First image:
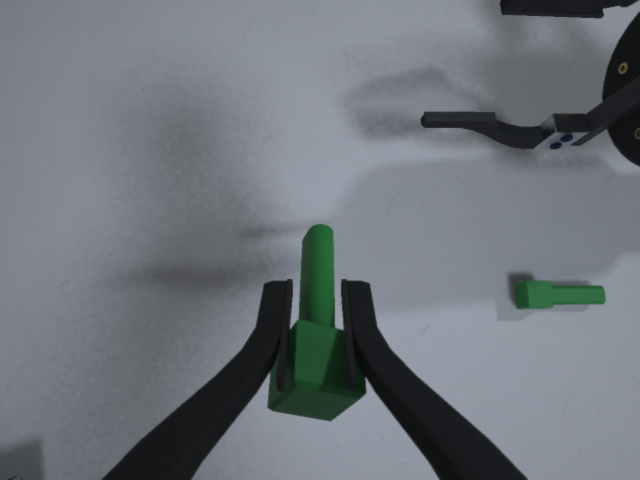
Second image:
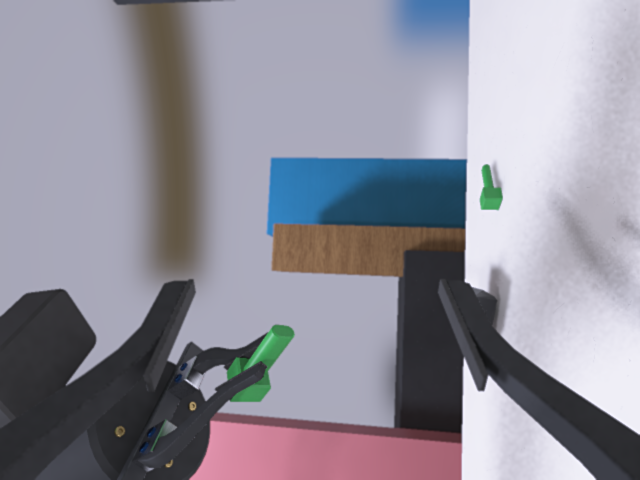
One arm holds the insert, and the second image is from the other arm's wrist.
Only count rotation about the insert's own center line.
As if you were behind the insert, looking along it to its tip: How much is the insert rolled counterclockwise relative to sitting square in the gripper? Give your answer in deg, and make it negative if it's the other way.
-24
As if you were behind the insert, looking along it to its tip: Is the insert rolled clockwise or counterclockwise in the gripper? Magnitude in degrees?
Clockwise, 24°
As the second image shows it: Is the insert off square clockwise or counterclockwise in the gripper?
Counterclockwise
